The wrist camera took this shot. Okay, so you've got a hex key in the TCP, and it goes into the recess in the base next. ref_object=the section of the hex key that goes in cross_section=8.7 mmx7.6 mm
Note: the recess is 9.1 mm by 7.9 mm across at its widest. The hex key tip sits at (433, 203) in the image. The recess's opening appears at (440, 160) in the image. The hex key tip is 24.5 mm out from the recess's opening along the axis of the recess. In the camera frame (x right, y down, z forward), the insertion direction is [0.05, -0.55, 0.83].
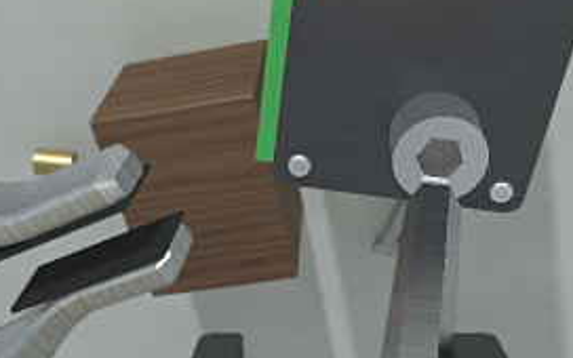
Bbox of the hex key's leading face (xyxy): [411, 184, 456, 222]
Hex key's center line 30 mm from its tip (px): (422, 315)
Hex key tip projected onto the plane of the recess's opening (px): (421, 136)
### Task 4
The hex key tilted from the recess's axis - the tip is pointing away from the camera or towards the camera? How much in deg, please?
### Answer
Away, 3 degrees
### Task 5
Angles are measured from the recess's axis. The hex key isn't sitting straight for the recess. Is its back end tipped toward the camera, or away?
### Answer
Toward
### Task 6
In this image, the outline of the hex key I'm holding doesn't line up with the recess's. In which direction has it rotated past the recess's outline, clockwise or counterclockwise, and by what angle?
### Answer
Counterclockwise, 7°.
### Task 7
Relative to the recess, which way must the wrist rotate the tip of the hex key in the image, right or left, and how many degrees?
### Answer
Left, 8 degrees
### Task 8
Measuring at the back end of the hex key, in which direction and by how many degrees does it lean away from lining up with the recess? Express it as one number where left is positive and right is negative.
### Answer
+8°
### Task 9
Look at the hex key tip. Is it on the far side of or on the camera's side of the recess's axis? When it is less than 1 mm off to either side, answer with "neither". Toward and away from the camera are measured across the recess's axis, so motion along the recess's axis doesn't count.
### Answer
Camera's side
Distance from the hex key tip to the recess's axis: 6 mm
